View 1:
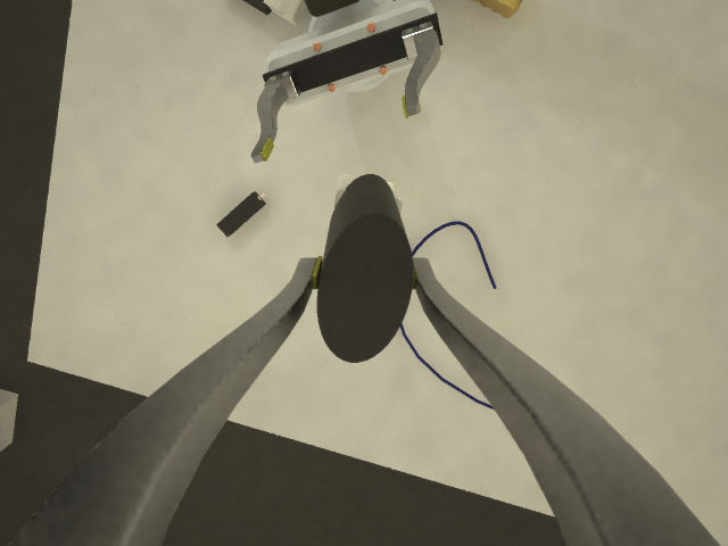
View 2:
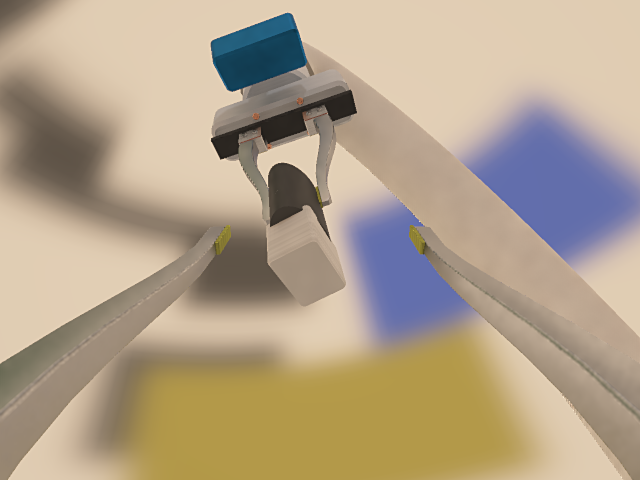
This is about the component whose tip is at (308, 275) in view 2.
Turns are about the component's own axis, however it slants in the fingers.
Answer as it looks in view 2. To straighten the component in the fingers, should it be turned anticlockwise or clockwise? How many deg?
clockwise, 10 degrees
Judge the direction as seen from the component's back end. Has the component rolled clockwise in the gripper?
yes
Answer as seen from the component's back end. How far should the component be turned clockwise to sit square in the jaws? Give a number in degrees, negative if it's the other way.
-10
